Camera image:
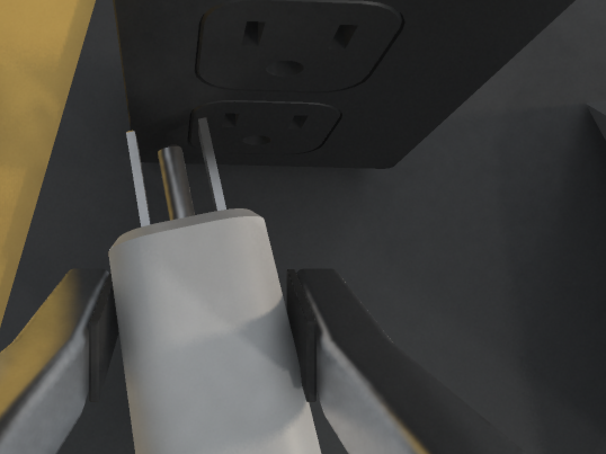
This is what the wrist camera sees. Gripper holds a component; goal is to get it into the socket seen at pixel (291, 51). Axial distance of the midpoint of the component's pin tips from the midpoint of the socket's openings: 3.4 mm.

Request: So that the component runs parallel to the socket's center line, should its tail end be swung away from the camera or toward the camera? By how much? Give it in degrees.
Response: 0°
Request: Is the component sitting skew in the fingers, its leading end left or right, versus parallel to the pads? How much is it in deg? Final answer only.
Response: 12° left
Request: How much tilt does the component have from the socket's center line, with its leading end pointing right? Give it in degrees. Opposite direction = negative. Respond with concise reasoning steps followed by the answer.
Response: Leading end at (168, 138)
30 mm back along its center line: (200, 308)
If it were straight, that would be at (161, 312)
The difference has a component of 38.3 px right
At about 6.04 px/mm, that's 38.3 / 6.04 = 6.3 mm
Its tail end leans asin(6.3 / 30) = 12° that way, so its leading end points left
So: -12
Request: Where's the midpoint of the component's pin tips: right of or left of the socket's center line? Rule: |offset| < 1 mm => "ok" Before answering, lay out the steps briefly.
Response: Leading end at (168, 138), socket at (291, 51)
Gap along the axis ≈ 3.4 mm
Pushed straight in, it lands at (168, 121)
Its miss has a component of 121.2 px left
Scale that way ≈ 5.96 px/mm
Offset = 121.2 / 5.96 = 20.3 mm
So: left
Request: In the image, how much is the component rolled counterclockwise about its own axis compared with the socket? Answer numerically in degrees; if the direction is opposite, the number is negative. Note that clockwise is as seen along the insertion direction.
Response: 3
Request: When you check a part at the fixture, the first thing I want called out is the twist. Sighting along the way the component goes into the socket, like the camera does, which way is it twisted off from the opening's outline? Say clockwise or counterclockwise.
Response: counterclockwise
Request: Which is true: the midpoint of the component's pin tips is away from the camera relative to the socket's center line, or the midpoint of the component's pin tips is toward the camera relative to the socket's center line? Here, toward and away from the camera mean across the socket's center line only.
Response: away
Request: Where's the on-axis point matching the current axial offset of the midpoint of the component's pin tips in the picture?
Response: (292, 72)
